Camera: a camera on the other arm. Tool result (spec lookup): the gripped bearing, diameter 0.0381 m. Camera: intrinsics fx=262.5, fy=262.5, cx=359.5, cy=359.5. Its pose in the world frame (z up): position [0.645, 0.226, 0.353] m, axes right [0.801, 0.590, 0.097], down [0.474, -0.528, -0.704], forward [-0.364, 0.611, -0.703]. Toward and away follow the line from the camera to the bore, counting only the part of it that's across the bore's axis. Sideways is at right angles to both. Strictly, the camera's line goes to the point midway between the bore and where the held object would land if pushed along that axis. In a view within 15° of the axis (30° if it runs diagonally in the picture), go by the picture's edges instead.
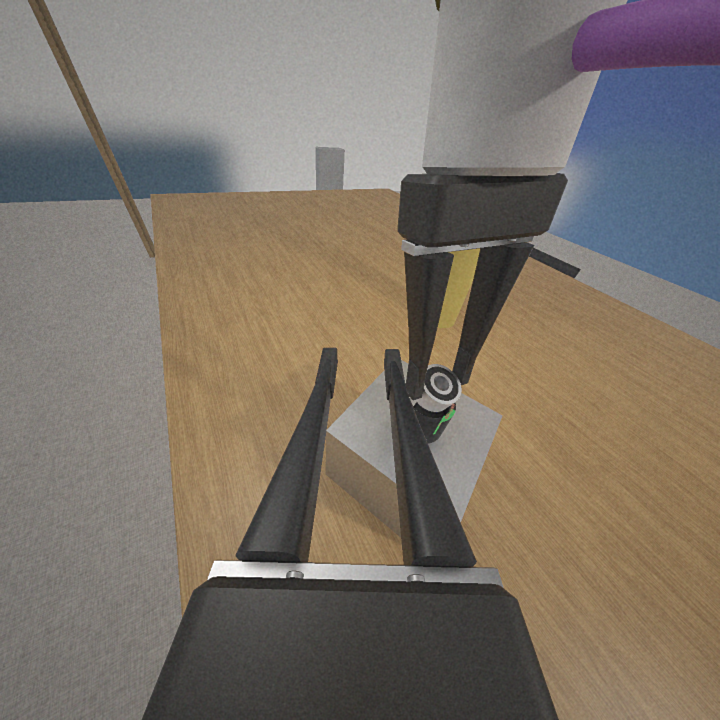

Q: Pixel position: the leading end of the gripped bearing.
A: (431, 391)
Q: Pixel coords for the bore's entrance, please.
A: (430, 400)
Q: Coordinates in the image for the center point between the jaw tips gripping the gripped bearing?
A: (436, 386)
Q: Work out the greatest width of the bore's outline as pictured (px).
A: 42
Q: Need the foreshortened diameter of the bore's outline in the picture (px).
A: 30
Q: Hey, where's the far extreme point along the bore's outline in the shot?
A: (436, 387)
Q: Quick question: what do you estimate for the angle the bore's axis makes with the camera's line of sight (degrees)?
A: 41
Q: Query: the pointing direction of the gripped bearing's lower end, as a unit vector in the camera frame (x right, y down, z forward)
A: [-0.25, 0.50, 0.83]
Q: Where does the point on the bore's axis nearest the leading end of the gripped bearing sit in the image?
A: (435, 389)
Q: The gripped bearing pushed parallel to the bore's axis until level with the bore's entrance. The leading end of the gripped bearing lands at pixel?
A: (425, 402)
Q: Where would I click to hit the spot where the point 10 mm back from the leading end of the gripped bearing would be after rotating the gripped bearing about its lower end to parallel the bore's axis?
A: (434, 384)
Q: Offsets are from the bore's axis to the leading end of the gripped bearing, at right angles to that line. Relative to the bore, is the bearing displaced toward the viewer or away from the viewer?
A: Toward the viewer
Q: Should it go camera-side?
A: No.
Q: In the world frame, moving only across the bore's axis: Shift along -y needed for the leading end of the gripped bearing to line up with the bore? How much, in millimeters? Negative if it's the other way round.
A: -6.0
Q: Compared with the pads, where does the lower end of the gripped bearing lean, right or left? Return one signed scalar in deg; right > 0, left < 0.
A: -6
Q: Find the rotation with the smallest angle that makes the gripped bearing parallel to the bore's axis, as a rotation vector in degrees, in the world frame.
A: [-5, -16, 0]
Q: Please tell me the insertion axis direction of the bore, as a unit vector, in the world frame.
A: [0.00, 0.00, -1.00]
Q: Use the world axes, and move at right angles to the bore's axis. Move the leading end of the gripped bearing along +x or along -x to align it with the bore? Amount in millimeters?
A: 2.1 mm +x
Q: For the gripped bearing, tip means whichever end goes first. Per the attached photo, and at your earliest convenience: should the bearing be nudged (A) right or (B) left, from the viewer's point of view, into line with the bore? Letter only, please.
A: A
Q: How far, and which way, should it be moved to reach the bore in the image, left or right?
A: 2.8 mm right
